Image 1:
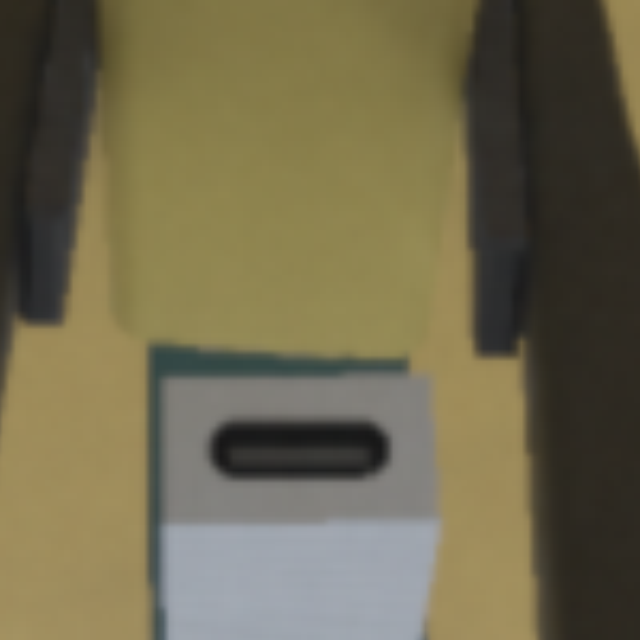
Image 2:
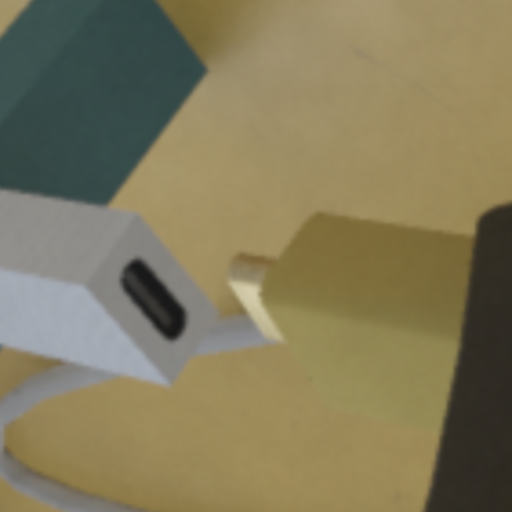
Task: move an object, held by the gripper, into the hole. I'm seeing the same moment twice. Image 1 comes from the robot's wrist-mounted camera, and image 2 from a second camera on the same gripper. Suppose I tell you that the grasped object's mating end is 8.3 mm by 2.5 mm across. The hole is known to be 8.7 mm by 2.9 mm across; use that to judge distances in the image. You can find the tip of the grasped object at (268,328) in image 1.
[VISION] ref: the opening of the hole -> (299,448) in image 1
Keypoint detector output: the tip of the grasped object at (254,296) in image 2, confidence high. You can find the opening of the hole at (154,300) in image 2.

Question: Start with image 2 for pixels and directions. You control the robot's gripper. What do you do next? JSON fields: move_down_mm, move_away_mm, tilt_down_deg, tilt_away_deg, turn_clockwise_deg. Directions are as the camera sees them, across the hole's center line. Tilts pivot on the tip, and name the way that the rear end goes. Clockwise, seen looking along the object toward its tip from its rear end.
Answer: {"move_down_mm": 1.7, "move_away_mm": 1.0, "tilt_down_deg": 0, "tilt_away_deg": 0, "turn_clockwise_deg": -5}
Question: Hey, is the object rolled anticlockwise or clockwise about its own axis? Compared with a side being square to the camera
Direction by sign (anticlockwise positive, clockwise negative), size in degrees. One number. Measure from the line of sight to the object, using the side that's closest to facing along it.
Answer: -34
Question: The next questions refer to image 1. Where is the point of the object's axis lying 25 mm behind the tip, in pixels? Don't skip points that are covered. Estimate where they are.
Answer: (282,66)
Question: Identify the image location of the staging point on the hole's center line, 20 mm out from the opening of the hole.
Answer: (313,270)
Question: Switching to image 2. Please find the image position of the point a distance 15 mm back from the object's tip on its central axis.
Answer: (404,325)
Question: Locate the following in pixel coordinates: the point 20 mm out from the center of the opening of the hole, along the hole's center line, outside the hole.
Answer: (339,338)
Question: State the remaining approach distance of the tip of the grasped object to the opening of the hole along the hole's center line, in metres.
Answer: 0.0116 m
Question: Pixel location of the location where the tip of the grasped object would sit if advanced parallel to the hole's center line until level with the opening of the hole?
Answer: (151,276)
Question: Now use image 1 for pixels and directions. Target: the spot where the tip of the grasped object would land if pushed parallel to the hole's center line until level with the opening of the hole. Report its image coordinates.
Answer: (263,427)
